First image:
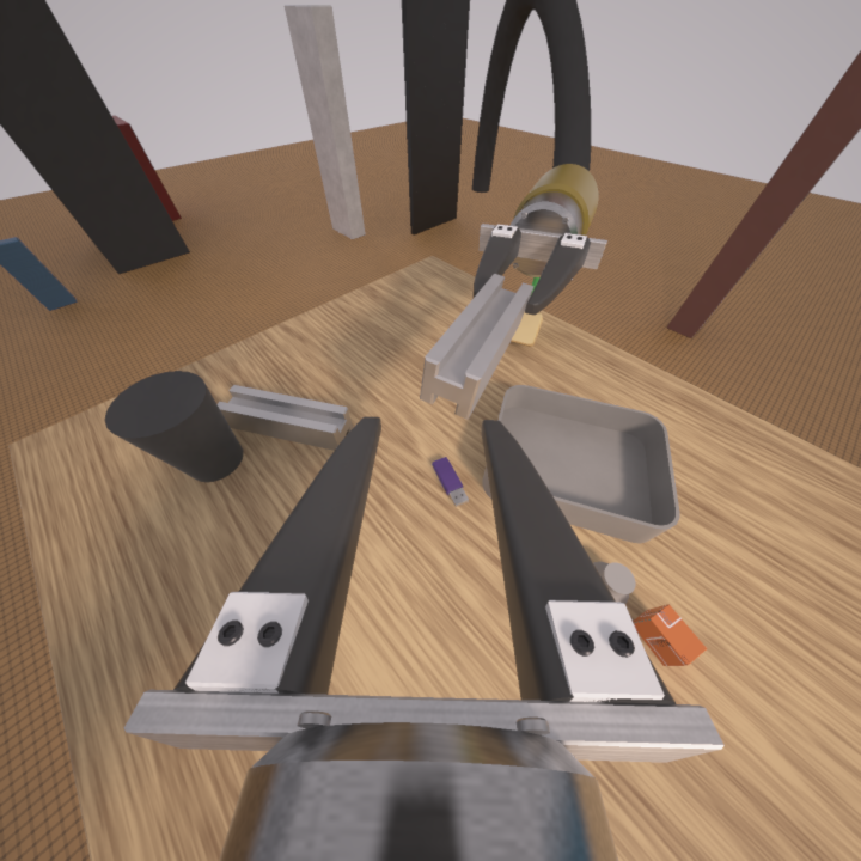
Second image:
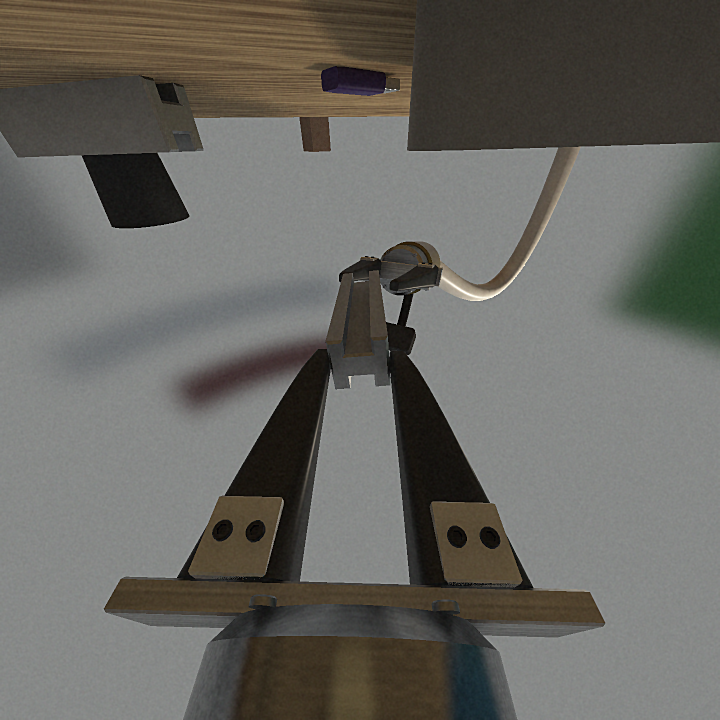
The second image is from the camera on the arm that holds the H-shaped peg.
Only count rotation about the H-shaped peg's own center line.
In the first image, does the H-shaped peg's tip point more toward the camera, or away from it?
toward
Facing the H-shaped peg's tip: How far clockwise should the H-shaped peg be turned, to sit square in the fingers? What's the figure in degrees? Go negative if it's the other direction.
-7
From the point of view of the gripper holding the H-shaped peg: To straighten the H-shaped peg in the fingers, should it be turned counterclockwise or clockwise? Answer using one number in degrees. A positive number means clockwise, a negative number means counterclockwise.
+7
